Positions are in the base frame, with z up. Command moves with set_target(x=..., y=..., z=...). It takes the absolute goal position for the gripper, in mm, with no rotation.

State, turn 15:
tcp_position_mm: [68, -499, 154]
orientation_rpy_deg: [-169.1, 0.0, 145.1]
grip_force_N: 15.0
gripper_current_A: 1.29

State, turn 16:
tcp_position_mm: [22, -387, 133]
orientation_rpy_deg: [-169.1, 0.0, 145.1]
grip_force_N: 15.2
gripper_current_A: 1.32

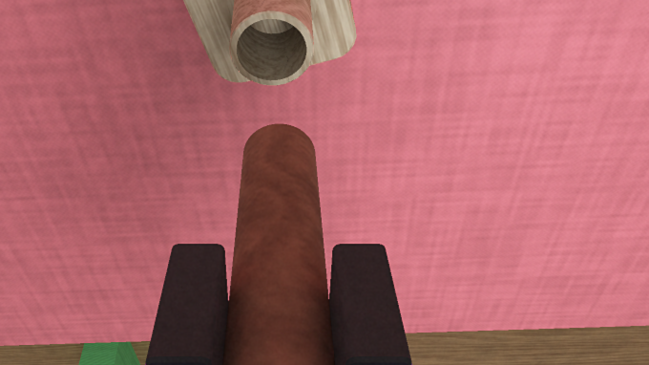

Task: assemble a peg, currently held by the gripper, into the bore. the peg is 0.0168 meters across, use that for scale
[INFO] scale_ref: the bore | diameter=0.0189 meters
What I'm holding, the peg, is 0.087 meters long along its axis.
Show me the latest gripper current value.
1.32 A
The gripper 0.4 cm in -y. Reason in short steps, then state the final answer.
Now at [22, -387, 133]
Move by [0, -4, 0]
x: 22 + 0 = 22
y: -387 - 4 = -391
z: 133 + 0 = 133
=> set_target(x=22, y=-391, z=133)
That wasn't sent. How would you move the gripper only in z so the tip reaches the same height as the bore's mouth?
set_target(x=22, y=-387, z=97)
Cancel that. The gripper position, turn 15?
[68, -499, 154]
